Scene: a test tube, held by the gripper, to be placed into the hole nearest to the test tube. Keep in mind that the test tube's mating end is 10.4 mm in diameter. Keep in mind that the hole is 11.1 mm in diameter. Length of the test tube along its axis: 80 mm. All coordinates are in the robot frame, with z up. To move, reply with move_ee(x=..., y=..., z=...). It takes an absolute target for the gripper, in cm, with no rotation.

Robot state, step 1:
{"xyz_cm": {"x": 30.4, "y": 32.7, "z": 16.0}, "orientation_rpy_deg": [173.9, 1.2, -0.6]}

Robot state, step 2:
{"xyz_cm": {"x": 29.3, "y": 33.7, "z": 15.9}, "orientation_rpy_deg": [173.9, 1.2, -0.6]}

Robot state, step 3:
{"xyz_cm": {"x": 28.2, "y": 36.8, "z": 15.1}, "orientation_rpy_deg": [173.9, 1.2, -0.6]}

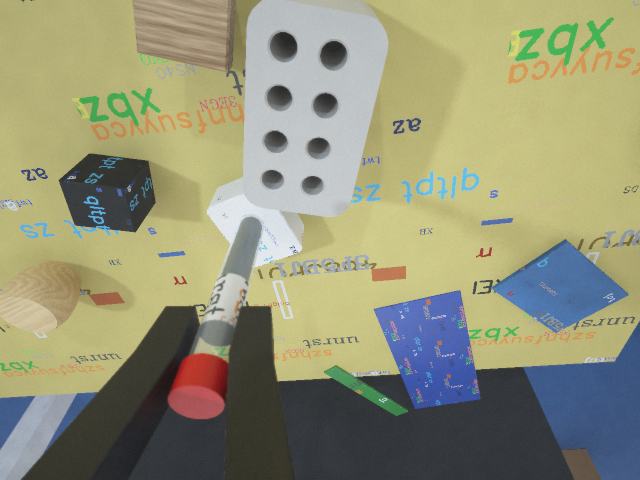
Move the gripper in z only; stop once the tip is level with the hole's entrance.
move_ee(x=28.2, y=36.8, z=10.9)
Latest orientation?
[173.9, 1.2, -0.6]
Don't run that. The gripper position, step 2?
{"x": 29.3, "y": 33.7, "z": 15.9}
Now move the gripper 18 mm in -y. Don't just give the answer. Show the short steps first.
Now at {"x": 28.2, "y": 36.8, "z": 15.1}
Move by {"x": 0.0, "y": -1.8, "z": 0.0}
x: 28.2 + 0.0 = 28.2
y: 36.8 - 1.8 = 35.0
z: 15.1 + 0.0 = 15.1
Answer: move_ee(x=28.2, y=35.0, z=15.1)
